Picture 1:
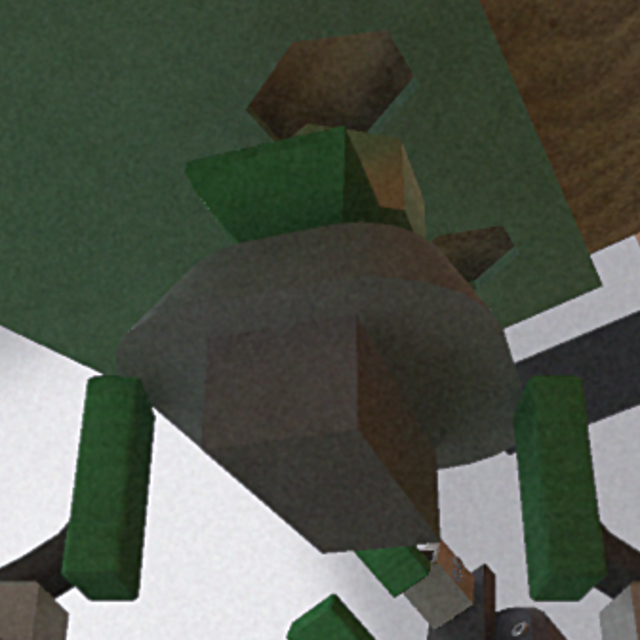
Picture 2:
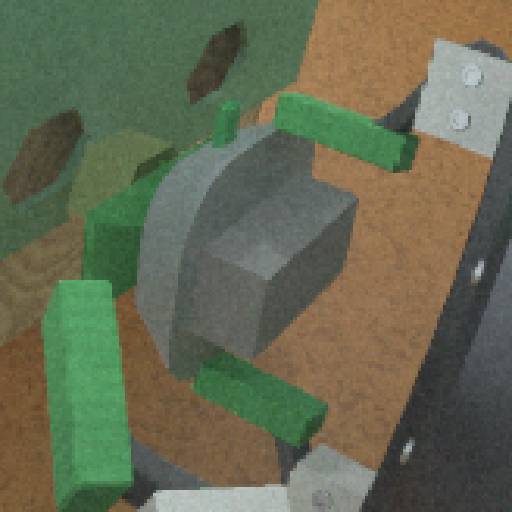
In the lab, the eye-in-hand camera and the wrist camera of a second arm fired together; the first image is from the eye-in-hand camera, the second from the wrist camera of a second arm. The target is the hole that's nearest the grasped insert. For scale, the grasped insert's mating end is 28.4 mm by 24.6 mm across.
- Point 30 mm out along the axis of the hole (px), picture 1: (382, 248)

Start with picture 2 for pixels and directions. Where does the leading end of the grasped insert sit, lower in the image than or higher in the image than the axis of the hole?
Higher

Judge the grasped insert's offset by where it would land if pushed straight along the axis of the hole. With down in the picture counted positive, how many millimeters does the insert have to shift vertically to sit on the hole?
3 mm
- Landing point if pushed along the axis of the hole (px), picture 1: (312, 103)
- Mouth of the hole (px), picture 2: (47, 160)
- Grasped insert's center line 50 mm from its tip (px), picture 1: (336, 482)
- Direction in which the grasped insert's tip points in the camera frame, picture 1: [0.00, -0.90, 0.43]
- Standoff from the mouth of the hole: 16 mm
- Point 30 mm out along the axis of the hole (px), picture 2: (139, 233)
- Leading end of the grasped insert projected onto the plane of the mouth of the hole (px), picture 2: (52, 147)
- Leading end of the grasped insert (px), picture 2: (102, 185)
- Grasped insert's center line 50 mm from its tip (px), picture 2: (297, 269)

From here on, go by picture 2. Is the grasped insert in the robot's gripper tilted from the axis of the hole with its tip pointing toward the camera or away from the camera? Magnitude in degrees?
Away, 4 degrees

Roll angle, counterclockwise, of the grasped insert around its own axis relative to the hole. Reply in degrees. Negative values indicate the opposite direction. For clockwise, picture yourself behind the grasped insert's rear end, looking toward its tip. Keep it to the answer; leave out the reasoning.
-8

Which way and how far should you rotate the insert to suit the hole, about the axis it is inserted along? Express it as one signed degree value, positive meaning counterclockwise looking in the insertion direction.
+8°
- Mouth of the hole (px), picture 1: (334, 97)
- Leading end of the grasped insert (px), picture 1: (336, 182)
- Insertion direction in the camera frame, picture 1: [-0.24, -0.89, 0.39]

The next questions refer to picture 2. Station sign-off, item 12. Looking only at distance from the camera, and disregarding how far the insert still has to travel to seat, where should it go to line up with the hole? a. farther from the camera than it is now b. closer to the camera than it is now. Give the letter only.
a

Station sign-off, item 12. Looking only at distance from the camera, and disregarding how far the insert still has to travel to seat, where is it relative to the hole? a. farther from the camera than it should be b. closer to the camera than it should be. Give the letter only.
b

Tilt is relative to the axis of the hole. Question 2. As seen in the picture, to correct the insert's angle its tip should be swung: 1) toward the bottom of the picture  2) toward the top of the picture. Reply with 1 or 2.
2

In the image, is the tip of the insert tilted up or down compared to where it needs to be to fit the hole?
down

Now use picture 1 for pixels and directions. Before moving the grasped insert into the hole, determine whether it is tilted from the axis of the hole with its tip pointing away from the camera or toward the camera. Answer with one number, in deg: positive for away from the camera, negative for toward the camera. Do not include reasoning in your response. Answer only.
+4

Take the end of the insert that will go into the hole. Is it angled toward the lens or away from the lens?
Away from the lens
